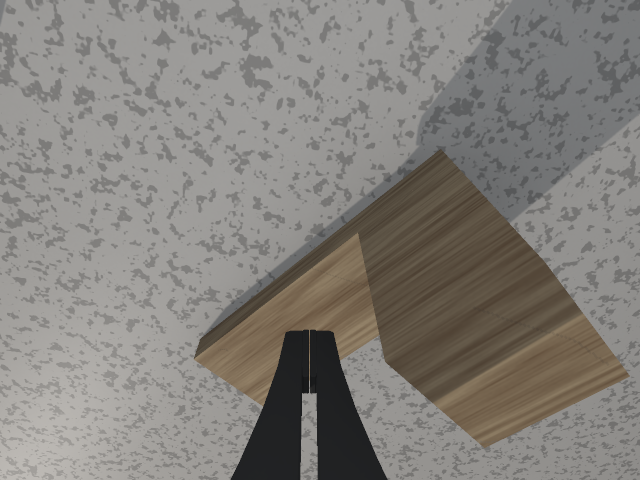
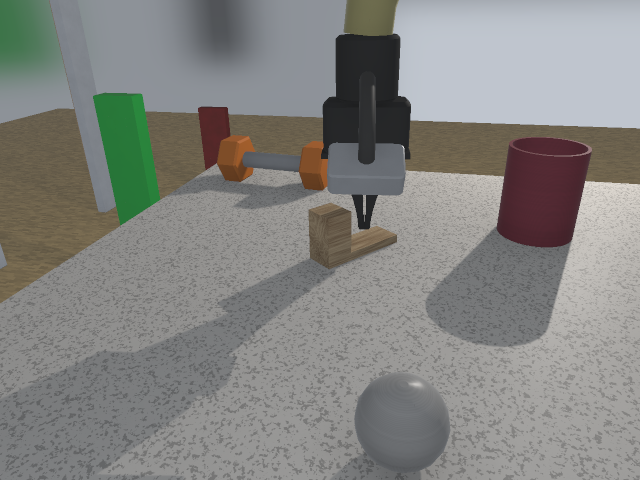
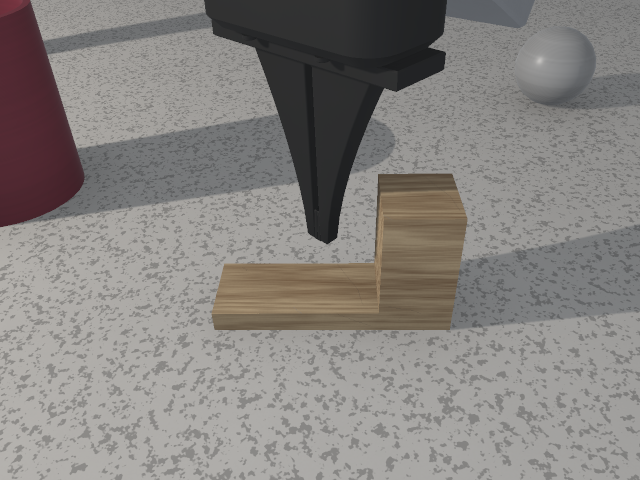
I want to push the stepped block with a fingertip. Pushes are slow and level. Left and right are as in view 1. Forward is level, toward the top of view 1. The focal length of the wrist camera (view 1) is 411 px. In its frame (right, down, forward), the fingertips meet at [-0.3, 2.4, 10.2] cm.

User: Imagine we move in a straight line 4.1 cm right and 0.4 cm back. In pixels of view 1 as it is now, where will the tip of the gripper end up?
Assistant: [472, 346]

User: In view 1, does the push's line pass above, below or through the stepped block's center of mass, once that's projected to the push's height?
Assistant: Below it

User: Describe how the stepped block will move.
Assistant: It slides, and turns counterclockwise by about 15° (seen from above).

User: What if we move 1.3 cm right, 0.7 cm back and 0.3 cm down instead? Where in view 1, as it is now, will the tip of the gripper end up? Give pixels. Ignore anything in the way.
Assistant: [357, 349]
